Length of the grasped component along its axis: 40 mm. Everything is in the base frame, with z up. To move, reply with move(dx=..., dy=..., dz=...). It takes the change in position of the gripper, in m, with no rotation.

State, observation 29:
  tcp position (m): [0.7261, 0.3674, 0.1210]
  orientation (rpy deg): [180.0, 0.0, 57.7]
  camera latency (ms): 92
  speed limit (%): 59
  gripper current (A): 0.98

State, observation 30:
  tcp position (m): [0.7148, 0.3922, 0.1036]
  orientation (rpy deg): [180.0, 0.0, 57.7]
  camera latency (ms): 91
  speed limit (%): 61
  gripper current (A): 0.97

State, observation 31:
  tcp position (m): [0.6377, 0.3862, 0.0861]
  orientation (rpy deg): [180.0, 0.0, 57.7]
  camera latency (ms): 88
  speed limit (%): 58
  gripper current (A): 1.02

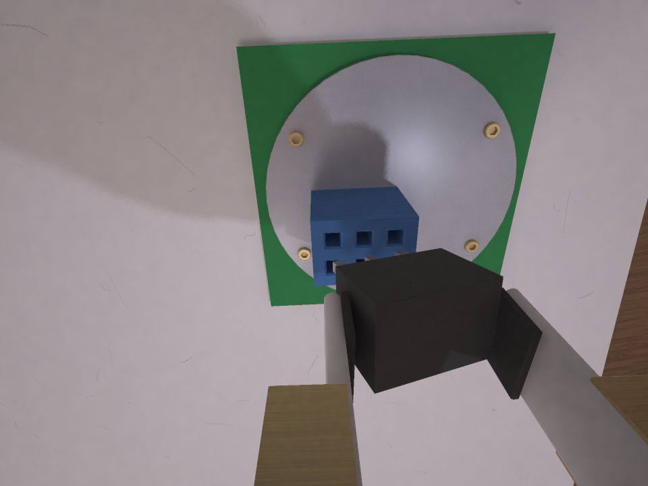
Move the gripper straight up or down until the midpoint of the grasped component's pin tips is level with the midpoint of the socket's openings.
move(dx=0.0000, dy=0.0000, dz=-0.0125)
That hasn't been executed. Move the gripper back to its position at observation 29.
move(dx=0.0884, dy=-0.0188, dz=0.0349)
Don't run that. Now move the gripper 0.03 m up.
move(dx=0.0000, dy=0.0000, dz=0.0300)
